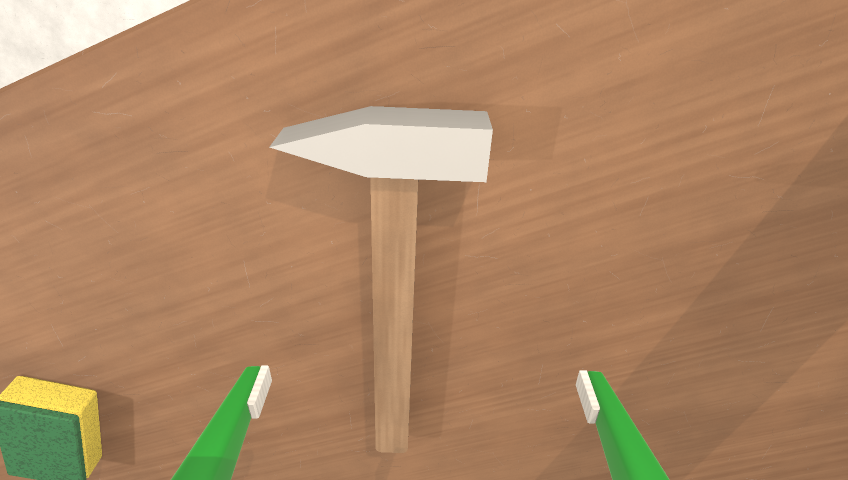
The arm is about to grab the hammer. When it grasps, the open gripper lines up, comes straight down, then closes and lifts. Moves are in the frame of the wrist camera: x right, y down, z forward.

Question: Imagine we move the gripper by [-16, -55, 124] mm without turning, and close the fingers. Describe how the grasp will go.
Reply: It's held firmly, and lifts cleanly.
